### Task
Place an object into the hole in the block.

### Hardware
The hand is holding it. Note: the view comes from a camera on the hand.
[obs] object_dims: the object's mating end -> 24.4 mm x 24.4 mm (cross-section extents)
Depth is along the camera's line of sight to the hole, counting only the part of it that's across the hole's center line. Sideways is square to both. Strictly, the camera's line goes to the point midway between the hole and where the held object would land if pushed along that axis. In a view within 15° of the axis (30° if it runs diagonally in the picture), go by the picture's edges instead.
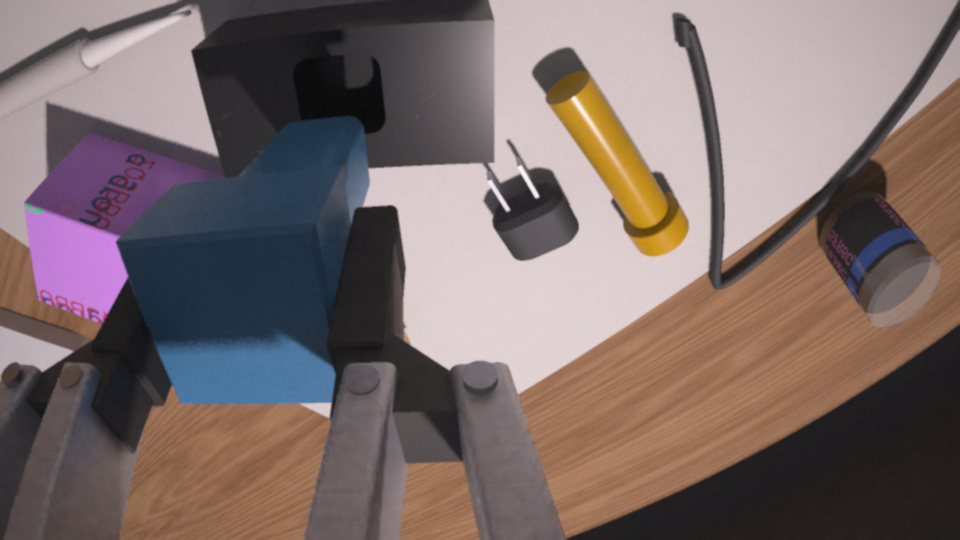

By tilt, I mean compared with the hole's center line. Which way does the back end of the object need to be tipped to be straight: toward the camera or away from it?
The back end needs to be tipped away from the camera.
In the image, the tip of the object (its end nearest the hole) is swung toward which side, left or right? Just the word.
right
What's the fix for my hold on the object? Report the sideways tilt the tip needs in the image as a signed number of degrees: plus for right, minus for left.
-4°
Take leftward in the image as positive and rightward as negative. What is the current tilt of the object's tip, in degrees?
-4°
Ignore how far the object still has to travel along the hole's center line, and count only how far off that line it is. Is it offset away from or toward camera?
Away
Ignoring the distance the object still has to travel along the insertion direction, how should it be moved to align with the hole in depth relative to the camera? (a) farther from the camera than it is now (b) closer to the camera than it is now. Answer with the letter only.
b
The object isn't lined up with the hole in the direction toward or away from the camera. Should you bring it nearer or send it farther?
Nearer
